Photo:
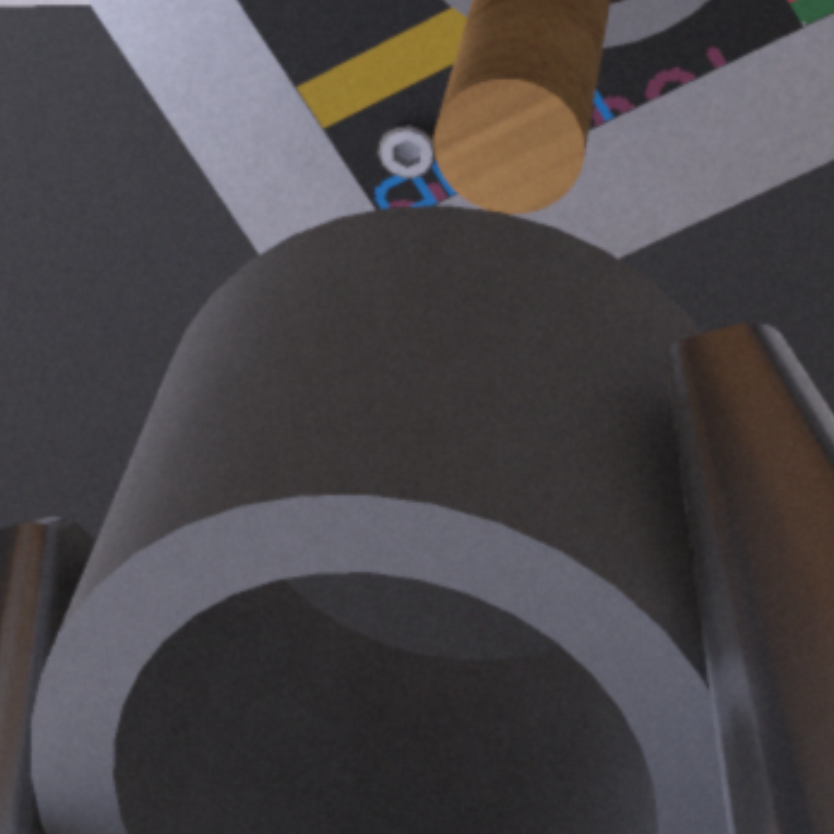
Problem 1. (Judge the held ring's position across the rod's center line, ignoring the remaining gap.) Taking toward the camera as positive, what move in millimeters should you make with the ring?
-1.2 mm

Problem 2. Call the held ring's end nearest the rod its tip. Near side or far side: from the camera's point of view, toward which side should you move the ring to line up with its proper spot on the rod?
Far side

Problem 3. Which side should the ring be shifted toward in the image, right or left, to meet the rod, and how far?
Left, 0.7 mm
